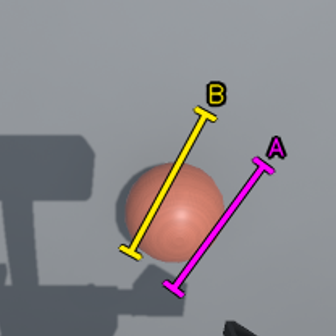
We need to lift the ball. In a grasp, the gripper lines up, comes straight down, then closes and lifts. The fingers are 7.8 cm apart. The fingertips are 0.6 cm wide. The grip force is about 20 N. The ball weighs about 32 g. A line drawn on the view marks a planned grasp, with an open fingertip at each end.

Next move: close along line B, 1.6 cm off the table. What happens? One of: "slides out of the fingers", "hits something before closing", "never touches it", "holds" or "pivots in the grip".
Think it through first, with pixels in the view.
Open fingertips: (130, 252) and (205, 114)
Way in: clear.
The fingers overlap it by 3.0 cm from their tips.
Width at the pads: 4.5 cm
Once gripped, the pads press on it about 10° from head-on.
Weight: about 32 g
Center of mass: (174, 213), 0.8 cm horizontally from the middle of where it's gripped
The pads can hold that.
Answer: holds
